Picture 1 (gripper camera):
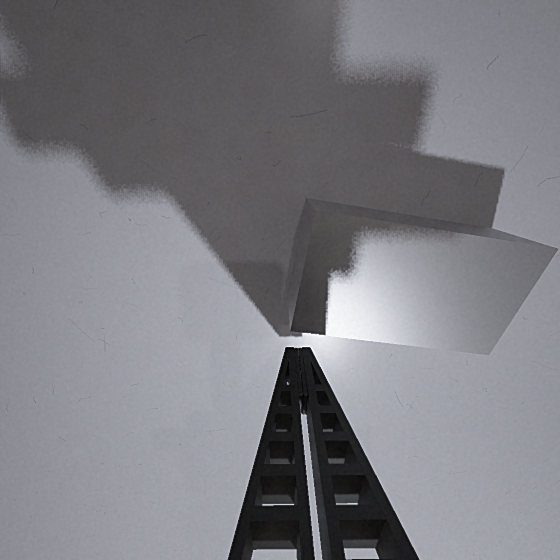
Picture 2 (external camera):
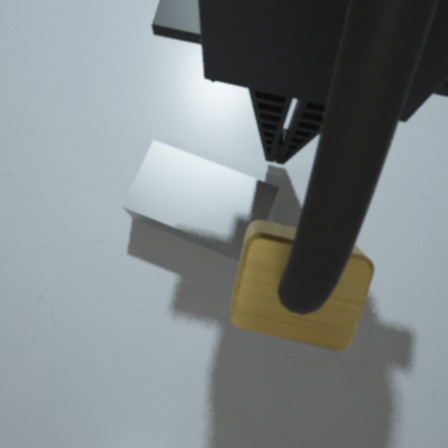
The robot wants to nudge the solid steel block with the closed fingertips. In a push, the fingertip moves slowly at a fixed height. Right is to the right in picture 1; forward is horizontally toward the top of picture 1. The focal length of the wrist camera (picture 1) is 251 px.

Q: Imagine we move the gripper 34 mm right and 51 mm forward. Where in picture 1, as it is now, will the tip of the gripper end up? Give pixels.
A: (388, 253)

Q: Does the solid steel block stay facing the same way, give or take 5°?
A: No

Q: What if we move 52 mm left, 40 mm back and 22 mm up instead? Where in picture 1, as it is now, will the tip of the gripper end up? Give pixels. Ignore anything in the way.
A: (186, 457)
